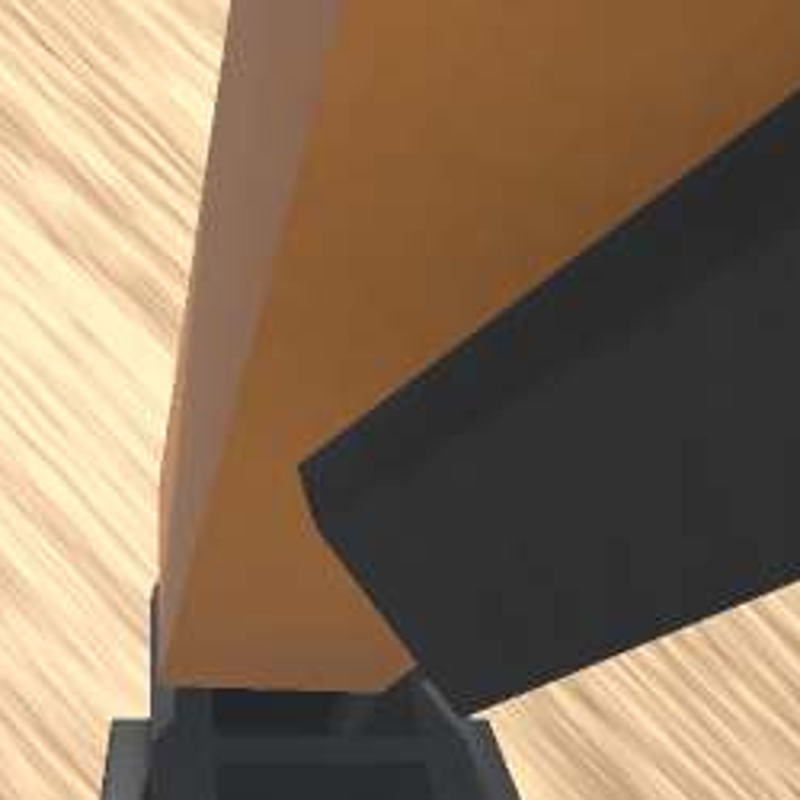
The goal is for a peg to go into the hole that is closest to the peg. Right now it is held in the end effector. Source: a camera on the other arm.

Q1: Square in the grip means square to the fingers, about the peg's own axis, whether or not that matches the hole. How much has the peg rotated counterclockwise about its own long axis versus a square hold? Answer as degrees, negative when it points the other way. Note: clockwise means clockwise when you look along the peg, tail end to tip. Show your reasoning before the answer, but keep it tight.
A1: Across its tip, its midline runs from (168, 585) to (359, 593)
Square in the fingers, that would run from (168, 582) to (360, 596)
So it's rolled about 2° counterclockwise
Answer: 2

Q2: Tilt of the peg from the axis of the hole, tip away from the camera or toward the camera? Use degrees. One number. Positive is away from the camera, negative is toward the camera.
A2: 16

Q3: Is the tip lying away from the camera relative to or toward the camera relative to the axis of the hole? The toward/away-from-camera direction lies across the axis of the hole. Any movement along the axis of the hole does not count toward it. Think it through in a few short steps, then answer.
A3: Tip at (265, 589), hole at (305, 653)
Gap along the axis ≈ 11.0 mm
Pushed straight in, it lands at (251, 656)
Its miss has a component of 15.9 px toward the camera
Scale that way ≈ 6.79 px/mm
Offset = 15.9 / 6.79 = 2.3 mm
Answer: Toward

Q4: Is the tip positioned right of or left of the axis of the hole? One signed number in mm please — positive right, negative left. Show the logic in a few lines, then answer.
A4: Tip at (265, 589), hole at (305, 653)
Gap along the axis ≈ 11.0 mm
Pushed straight in, it lands at (251, 656)
Its miss has a component of 51.8 px left
Scale that way ≈ 8.7 px/mm
Offset = 51.8 / 8.7 = 6.0 mm
Answer: -6.0

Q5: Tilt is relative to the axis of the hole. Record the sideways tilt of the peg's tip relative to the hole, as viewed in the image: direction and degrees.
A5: Left, 9°

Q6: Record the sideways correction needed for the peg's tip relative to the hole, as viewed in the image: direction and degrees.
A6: Right, 9°

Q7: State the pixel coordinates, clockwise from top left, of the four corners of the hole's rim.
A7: (205, 580), (386, 580), (420, 735), (213, 735)

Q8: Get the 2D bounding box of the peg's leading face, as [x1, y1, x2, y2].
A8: [168, 496, 364, 685]

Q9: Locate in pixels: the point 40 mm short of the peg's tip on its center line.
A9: (462, 212)

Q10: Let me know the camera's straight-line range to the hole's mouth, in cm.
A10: 8.6 cm

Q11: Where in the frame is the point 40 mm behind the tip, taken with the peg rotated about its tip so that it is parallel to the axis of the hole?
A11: (375, 57)

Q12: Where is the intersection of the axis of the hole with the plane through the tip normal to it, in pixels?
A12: (326, 585)
